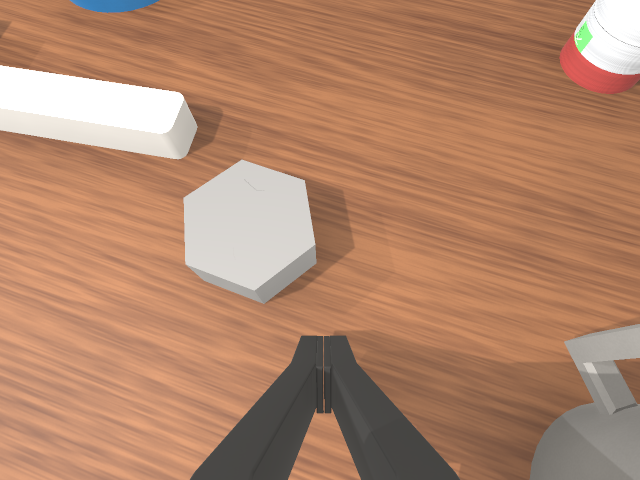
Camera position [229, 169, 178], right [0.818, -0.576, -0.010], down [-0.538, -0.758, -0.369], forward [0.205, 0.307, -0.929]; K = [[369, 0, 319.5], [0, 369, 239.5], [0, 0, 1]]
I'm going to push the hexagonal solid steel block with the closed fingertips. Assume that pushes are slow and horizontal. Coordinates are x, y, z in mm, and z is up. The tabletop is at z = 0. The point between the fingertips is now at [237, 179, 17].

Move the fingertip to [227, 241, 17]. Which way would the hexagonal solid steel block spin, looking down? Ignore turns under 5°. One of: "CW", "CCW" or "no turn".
CW
